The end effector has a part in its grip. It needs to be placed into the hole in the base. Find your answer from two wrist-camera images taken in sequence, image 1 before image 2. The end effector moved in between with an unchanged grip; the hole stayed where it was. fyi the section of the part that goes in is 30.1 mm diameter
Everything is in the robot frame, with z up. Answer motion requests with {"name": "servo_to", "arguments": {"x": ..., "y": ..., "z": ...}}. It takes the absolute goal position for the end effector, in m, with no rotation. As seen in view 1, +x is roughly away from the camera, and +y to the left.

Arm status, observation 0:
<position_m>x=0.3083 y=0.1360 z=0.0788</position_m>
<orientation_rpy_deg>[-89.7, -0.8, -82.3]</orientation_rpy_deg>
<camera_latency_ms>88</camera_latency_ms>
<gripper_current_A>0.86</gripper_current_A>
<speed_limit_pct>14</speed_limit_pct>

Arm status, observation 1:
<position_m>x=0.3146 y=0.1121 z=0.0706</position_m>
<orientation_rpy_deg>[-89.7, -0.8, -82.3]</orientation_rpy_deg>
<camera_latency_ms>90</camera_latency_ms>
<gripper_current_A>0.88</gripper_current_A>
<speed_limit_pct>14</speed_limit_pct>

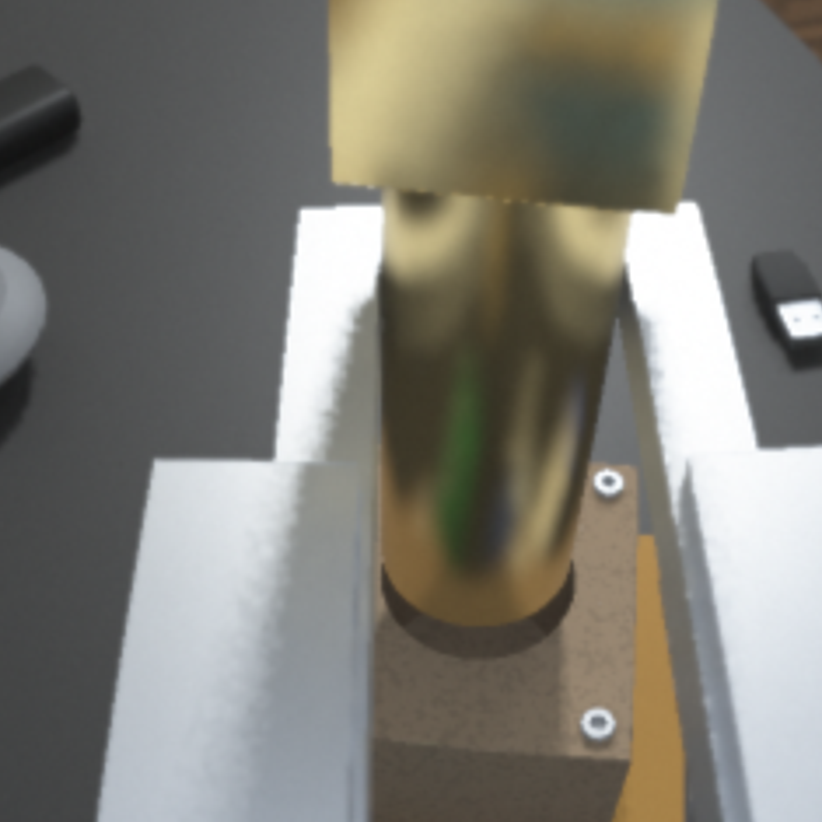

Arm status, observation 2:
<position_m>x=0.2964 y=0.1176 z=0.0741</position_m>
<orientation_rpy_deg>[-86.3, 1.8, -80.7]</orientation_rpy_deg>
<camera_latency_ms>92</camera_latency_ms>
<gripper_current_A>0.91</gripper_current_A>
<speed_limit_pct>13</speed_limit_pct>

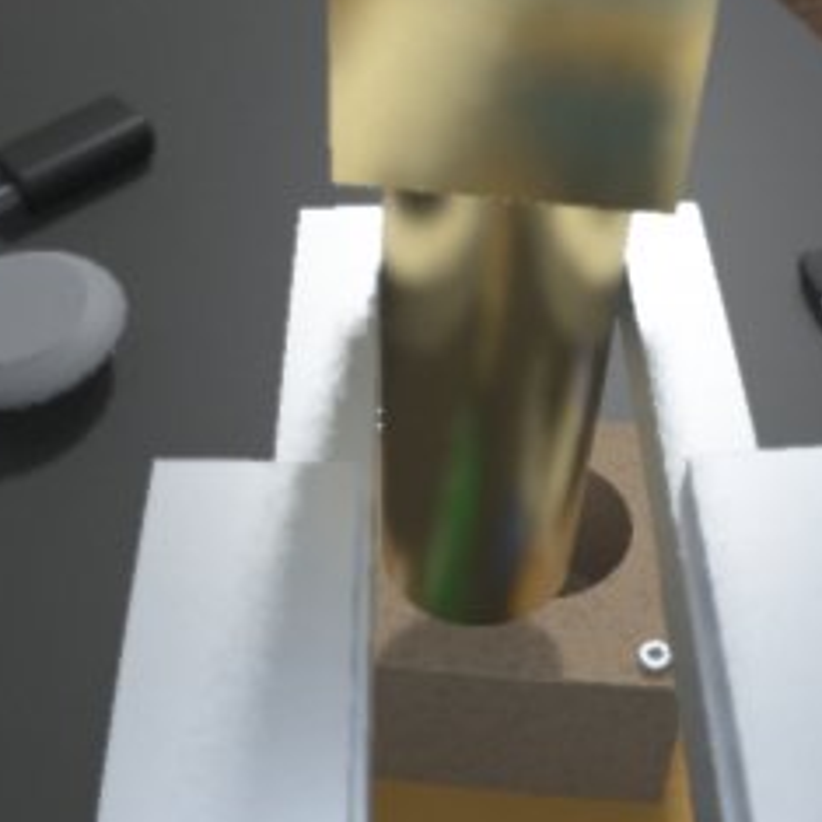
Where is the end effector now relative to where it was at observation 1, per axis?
x=-0.0182 y=0.0055 z=0.0035
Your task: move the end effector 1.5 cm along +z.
{"name": "servo_to", "arguments": {"x": 0.2964, "y": 0.1176, "z": 0.0891}}
